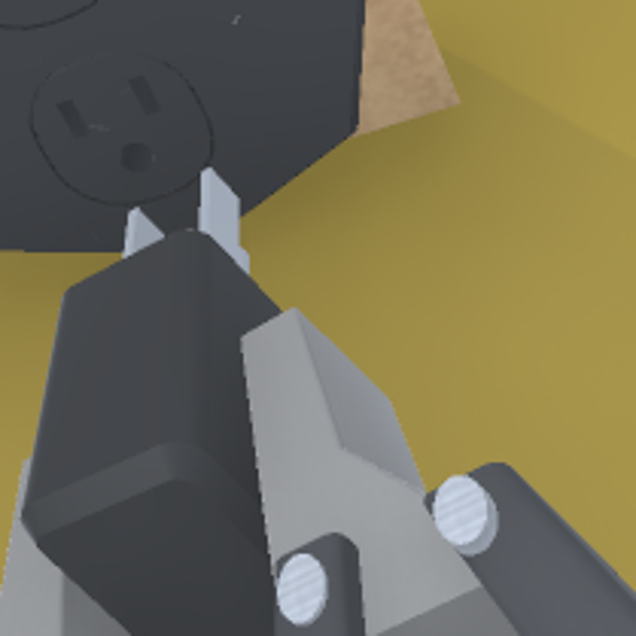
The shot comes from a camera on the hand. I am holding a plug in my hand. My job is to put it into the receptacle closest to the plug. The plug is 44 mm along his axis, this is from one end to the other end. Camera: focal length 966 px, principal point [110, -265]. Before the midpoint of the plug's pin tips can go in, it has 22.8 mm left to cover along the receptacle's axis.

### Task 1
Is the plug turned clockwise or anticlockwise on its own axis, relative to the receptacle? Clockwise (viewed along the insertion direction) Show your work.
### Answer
Across its tip, its midline runs from [166, 248] to [247, 205]
Matched to the receptacle, that would run from [159, 239] to [254, 215]
So it's rolled about 15° anticlockwise
Answer: anticlockwise

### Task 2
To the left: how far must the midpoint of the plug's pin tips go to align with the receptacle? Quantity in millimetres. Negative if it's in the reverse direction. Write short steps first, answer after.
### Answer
Tip at [206, 227], receptacle at [121, 131]
Gap along the axis ≈ 22.8 mm
Pushed straight in, it lands at [200, 111]
Its miss has a component of 78.2 px to the right
Scale that way ≈ 6.19 px/mm
Offset = 78.2 / 6.19 = 12.6 mm
Answer: 12.6

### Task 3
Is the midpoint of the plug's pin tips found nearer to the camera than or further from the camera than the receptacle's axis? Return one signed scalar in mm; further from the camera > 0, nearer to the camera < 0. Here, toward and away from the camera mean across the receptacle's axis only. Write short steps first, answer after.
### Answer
Tip at [206, 227], receptacle at [121, 131]
Gap along the axis ≈ 22.8 mm
Pushed straight in, it lands at [200, 111]
Its miss has a component of 21.0 px nearer to the camera
Scale that way ≈ 4.98 px/mm
Offset = 21.0 / 4.98 = 4.2 mm
Answer: -4.2

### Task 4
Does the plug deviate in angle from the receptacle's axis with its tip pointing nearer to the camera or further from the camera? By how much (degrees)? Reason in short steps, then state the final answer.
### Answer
If it were straight, the plug would be seen about 47° from end-on
It's seen about 46° from end-on
Its rear end leans 47 - 46 = 1° nearer to the camera, so its tip points further from the camera
Answer: further, 1°

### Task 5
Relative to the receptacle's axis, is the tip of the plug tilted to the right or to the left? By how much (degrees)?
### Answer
right, 4°
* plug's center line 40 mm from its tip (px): [195, 551]
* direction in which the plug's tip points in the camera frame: [0.12, -0.33, 0.94]
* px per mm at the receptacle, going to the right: 6.1
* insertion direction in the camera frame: [0.05, -0.34, 0.94]
